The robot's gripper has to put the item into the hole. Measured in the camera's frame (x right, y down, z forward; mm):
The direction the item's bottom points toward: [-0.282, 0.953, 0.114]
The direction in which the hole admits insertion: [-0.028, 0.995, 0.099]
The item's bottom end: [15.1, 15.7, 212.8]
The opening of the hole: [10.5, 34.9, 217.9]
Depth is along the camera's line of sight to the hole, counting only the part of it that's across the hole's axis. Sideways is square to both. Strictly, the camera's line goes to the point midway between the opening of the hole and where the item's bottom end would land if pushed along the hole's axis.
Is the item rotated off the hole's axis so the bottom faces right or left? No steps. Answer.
Left
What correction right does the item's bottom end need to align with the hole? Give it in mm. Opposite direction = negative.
-4.3
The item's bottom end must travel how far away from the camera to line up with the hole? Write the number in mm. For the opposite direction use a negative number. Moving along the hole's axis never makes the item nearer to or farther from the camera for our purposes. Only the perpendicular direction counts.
2.9
